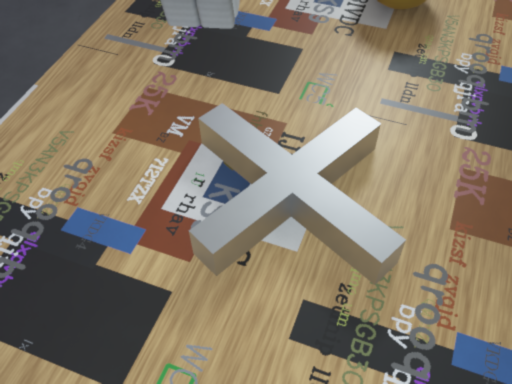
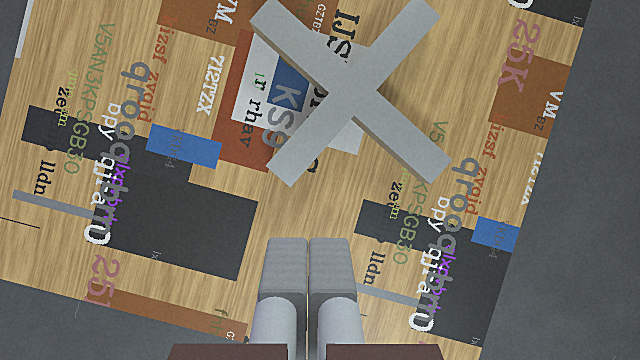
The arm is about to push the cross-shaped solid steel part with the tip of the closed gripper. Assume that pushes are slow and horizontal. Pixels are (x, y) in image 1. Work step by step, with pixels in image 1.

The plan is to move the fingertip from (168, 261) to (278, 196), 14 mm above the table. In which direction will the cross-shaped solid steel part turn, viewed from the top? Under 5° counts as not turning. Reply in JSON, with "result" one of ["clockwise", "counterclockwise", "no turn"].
Center of mass: (291, 185)
Looking along the push, its line passes 3 mm right of the center of mass.
That leaves almost no lever to turn it.
Answer: {"result": "no turn"}
